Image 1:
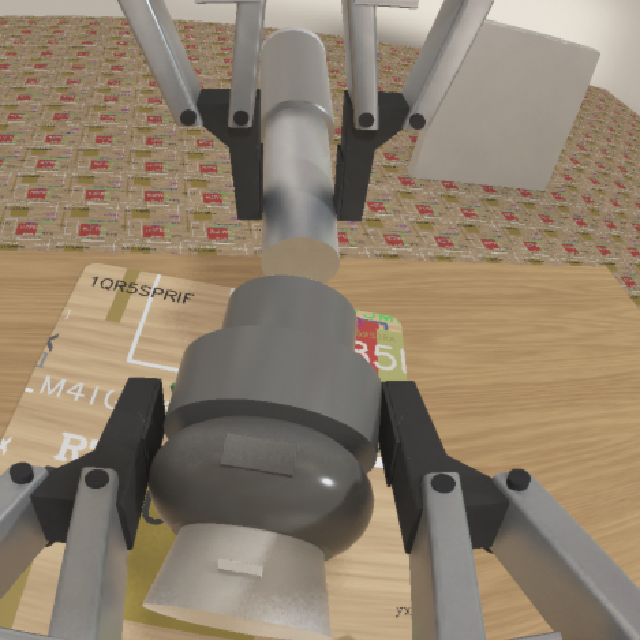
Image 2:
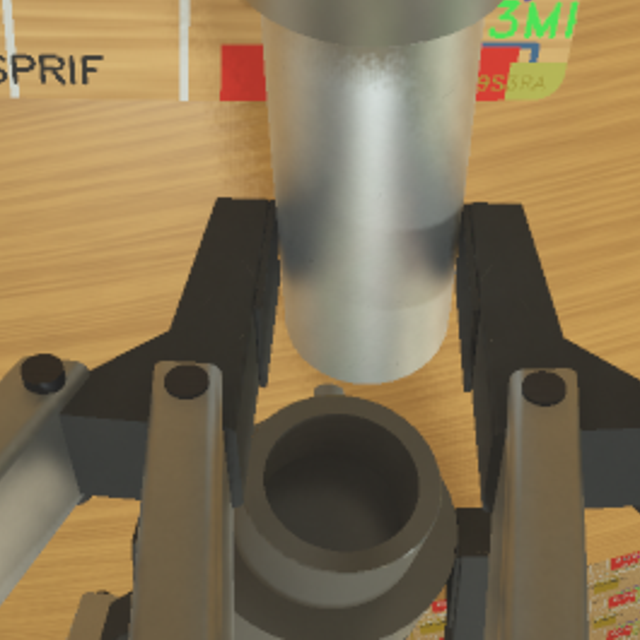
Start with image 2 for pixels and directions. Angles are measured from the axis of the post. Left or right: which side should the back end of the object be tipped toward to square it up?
Right
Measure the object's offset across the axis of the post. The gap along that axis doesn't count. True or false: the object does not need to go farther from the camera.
False
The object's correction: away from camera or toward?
Away from the camera.
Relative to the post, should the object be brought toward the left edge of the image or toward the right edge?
It should be brought toward the right edge.
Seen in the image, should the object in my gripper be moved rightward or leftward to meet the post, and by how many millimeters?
Rightward, 3.7 mm
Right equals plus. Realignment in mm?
3.7 mm
